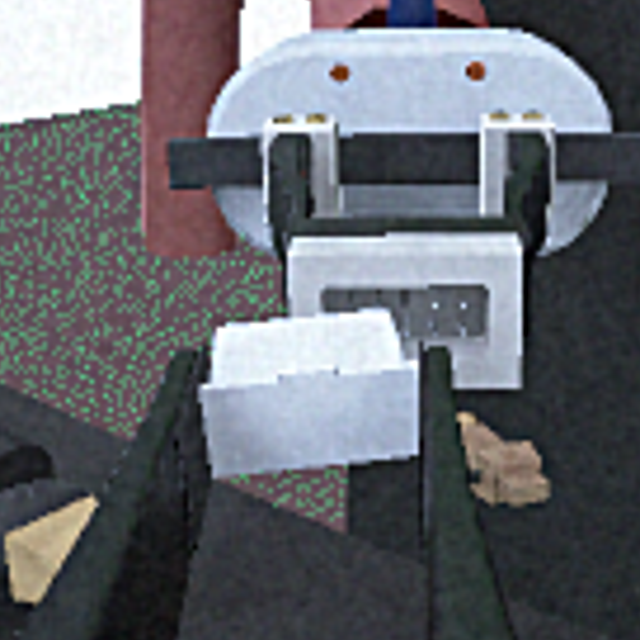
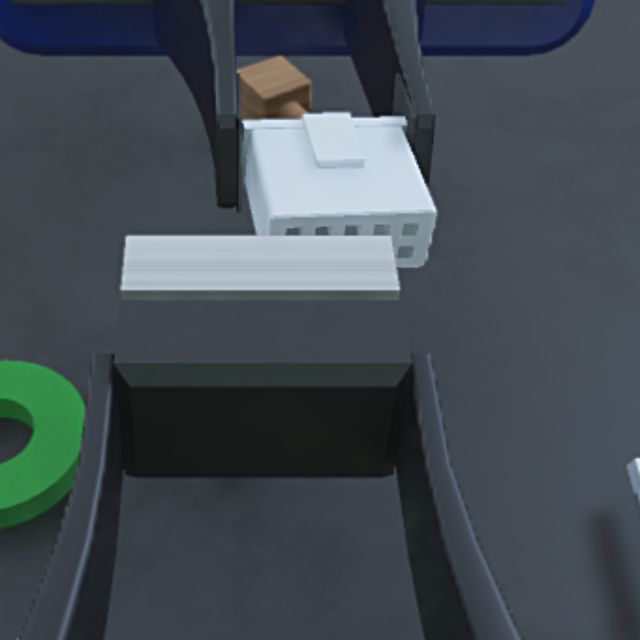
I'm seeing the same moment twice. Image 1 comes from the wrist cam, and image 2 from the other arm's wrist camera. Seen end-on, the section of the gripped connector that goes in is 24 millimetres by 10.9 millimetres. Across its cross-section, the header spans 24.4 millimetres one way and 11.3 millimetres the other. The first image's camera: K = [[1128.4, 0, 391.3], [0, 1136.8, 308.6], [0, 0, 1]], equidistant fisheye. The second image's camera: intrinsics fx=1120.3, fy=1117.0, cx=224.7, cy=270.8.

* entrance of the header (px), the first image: (405, 323)
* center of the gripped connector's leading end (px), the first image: (306, 354)
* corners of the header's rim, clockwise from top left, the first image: (320, 286), (489, 284), (489, 359), (323, 360)
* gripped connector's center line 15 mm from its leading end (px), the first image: (310, 397)
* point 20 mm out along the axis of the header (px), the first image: (404, 375)
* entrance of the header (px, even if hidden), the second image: (257, 294)
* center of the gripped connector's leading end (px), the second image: (350, 243)
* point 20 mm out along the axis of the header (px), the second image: (254, 200)
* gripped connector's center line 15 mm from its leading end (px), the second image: (330, 178)
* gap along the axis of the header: 11.1 mm
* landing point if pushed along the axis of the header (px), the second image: (357, 297)
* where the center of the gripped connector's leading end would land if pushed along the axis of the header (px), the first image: (313, 327)
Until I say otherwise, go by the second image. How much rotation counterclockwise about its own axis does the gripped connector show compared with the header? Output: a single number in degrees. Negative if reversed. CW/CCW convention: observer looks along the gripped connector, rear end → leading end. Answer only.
3
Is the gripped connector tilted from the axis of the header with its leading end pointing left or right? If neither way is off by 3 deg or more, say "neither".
right
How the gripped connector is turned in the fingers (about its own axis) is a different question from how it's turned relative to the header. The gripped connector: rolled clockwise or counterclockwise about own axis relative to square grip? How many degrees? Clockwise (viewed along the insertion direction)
3 deg counterclockwise
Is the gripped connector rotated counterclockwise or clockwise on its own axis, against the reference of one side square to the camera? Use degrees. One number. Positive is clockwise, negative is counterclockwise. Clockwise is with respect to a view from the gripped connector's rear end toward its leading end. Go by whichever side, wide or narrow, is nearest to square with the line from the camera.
-21
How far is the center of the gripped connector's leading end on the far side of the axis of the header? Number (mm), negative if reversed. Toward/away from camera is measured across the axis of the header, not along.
1.9
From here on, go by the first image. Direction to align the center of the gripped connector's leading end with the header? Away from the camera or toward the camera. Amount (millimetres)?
2.6 mm toward
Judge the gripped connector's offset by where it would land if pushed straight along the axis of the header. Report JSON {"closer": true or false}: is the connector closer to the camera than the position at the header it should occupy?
{"closer": false}
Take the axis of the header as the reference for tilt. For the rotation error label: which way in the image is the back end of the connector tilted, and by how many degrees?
Right, 7°
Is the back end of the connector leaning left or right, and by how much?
Right, 7°
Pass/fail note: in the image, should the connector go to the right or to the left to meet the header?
To the right
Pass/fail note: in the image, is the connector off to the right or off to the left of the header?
Off to the left
